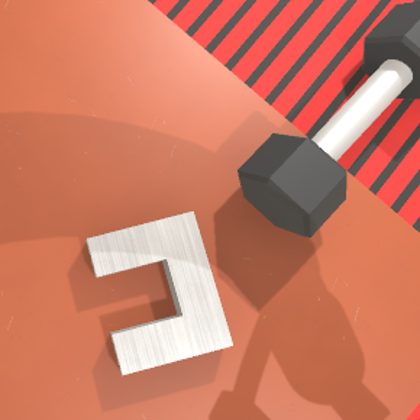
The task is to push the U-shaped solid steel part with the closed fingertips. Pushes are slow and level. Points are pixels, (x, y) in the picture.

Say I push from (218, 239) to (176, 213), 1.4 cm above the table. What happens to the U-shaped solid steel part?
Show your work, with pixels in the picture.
In the picture, it goes mostly left.
The center of mass is at (163, 289).
The push's line passes above the center of mass.
Pushing left, above the center of mass, turns it counterclockwise.
Answer: It slides, and turns counterclockwise by about 15° (seen from above).
